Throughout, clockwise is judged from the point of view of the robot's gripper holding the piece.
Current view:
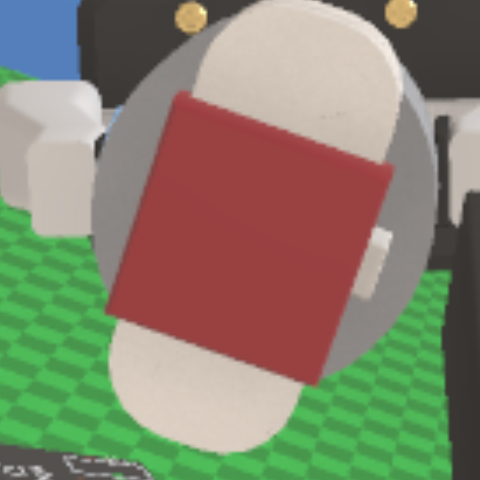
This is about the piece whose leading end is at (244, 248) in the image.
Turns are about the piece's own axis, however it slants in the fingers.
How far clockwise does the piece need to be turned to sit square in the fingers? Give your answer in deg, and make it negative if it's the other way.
21
